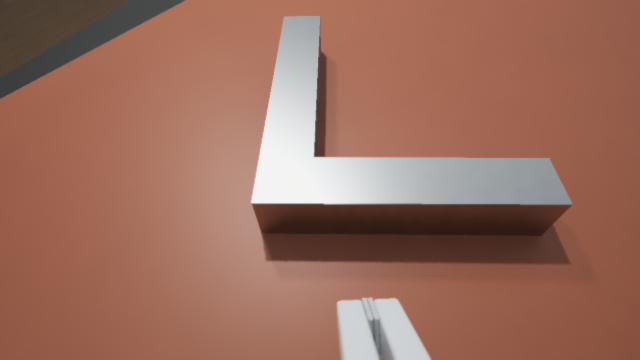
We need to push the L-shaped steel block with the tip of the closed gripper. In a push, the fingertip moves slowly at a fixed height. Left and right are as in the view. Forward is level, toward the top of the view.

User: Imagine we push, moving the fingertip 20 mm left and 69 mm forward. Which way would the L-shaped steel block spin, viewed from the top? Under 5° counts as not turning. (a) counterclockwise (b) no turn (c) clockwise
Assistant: c
